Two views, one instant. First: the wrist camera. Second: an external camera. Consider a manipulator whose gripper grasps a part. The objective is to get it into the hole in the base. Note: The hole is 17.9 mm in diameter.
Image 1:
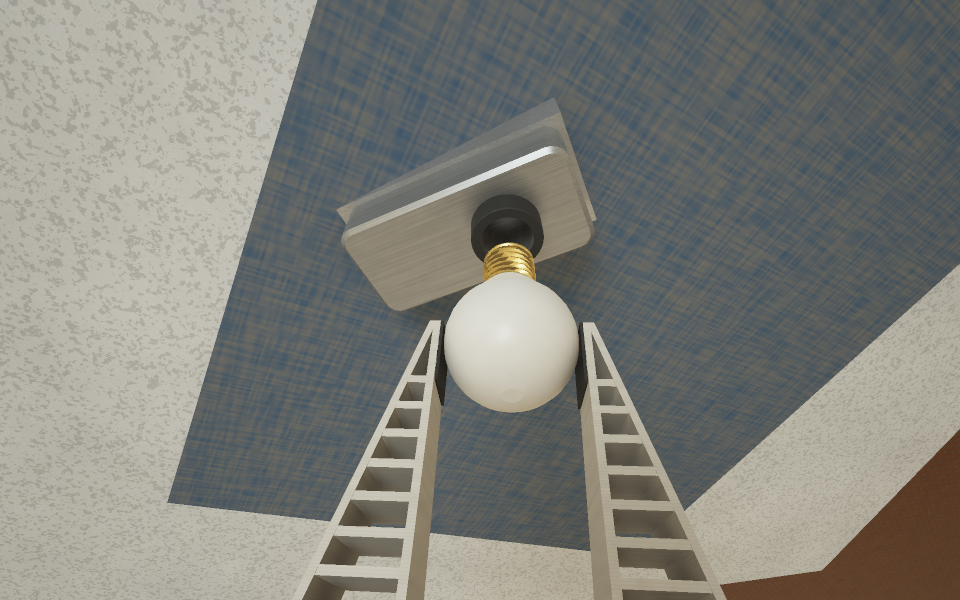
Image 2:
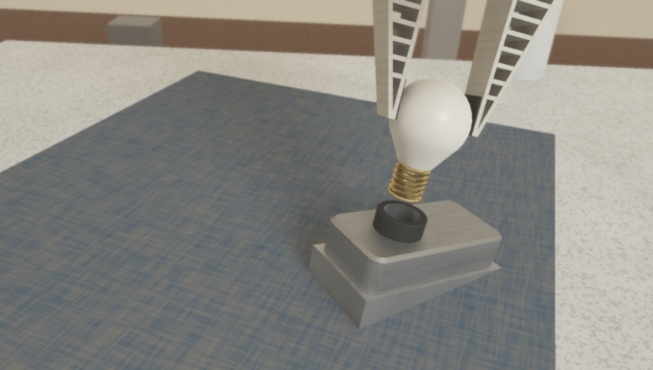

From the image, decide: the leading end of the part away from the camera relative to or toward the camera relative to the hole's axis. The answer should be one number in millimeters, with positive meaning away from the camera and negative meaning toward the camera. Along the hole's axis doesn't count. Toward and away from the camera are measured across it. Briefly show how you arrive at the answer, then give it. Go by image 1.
Image 1: leading end at (509, 262), hole at (507, 240)
Image 2: leading end at (404, 194), hole at (402, 212)
Let g be the gap along the axis, d the offset away from image 1's camera, and s the offset to the right in image 1
s ≈ -0.2 mm
In image 1 it looks 7.3 mm out along the axis: 0.54 g + 0.84 d = 7.3
In image 2 it looks 8.4 mm out along the axis: 0.9 g + 0.37 d - 0.21 s = 8.4
Solving: g = 7.8 mm, d = 3.7 mm
=> 3.7
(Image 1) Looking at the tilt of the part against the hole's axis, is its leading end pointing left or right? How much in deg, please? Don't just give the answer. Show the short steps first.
Leading end at (509, 262)
50 mm back along its center line: (511, 375)
If it were straight, that would be at (520, 375)
The difference has a component of 8.9 px left
At about 3.92 px/mm, that's 8.9 / 3.92 = 2.3 mm
Its tail end leans asin(2.3 / 50) = 3° that way, so its leading end points right
=> Right, 3°
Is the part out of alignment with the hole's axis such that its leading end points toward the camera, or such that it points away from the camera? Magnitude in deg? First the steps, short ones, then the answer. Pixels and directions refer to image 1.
If it were straight, the part would be seen about 35° from end-on
It's seen about 35° from end-on
Its tail end leans 35 - 35 = 0°
=> 0°
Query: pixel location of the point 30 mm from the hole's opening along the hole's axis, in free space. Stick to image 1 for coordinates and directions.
(513, 295)
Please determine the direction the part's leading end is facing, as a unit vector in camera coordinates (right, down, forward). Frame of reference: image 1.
[0.03, -0.64, 0.77]
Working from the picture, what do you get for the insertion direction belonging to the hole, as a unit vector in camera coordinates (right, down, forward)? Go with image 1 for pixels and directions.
[-0.01, -0.64, 0.77]
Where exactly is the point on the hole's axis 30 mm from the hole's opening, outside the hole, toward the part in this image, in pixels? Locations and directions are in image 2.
(419, 155)
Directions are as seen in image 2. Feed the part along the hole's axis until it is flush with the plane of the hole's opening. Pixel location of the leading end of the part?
(400, 208)
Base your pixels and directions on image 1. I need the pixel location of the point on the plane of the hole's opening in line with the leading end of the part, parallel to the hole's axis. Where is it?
(507, 249)
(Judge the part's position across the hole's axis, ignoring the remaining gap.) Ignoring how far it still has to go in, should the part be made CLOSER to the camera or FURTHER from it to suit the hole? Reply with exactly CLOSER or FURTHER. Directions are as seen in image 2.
CLOSER
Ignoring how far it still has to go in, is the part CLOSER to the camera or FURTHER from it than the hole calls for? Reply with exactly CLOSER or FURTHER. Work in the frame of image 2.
FURTHER
